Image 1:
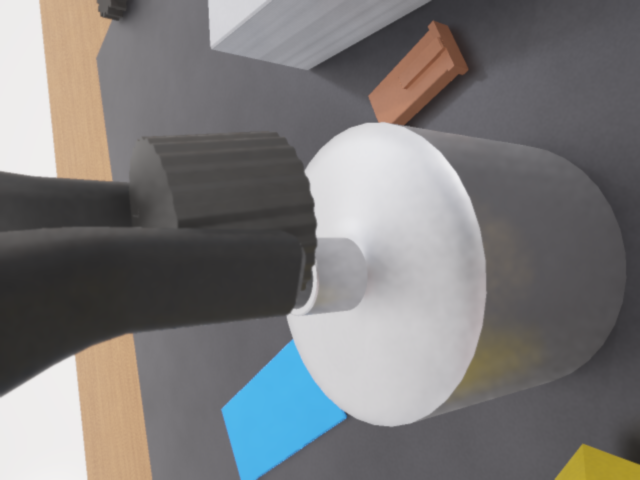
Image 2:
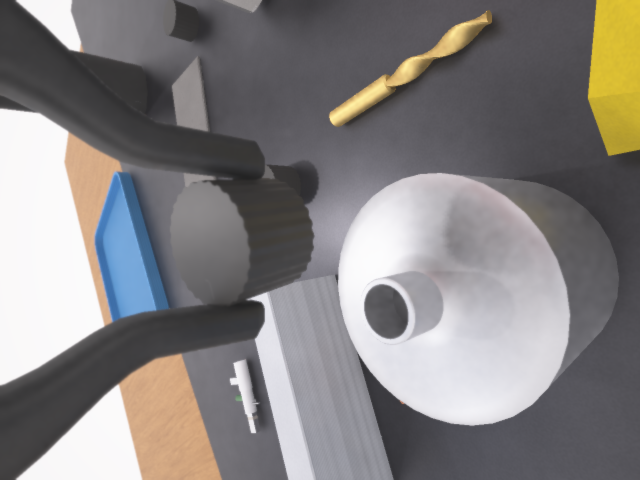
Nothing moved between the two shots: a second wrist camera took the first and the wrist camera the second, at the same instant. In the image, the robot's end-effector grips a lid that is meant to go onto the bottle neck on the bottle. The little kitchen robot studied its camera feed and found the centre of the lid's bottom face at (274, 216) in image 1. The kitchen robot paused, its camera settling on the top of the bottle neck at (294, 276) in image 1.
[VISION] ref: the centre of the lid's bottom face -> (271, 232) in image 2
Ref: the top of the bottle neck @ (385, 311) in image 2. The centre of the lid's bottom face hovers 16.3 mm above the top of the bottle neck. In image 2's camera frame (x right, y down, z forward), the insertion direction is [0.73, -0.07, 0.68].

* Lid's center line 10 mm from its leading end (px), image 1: (196, 226)
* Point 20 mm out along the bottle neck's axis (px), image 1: (182, 283)
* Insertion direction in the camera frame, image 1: [0.80, -0.01, 0.60]
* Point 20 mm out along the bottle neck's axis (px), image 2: (309, 336)
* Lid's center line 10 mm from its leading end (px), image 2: (230, 240)
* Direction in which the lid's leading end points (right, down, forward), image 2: [0.61, -0.15, 0.78]
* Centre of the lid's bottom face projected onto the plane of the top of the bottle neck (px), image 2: (331, 228)
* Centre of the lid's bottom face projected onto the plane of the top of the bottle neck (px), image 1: (371, 218)
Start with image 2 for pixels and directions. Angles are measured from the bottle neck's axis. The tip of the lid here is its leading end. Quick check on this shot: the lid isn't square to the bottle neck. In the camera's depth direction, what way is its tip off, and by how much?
Away from the camera, 8°
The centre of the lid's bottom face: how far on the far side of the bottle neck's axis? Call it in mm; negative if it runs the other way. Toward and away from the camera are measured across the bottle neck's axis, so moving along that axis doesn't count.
10
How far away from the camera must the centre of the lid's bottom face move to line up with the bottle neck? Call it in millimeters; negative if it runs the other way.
-10
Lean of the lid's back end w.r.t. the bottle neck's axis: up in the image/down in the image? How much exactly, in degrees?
6° down
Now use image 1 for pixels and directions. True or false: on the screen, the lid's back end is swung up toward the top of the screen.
False
